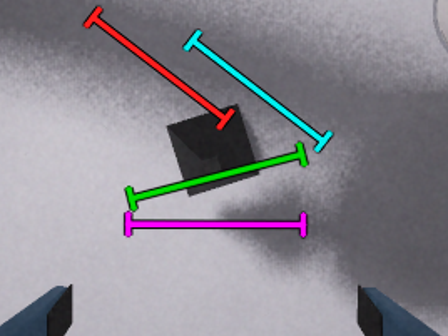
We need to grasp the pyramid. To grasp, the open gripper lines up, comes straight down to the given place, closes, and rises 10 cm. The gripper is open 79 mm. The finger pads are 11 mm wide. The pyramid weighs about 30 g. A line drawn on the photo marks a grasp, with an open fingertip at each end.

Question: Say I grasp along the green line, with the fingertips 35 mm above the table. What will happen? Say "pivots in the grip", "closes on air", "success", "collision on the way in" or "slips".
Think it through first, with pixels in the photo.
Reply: Open fingertips: (131, 198) and (301, 154)
Way in: clear.
The fingers overlap it by 20 mm from their tips.
Width at the pads: 18 mm
Once gripped, the pads press on it about 15° from head-on.
Weight: about 30 g
Center of mass: (212, 154), 6 mm horizontally from the middle of where it's gripped
The pads can hold that.
Answer: success
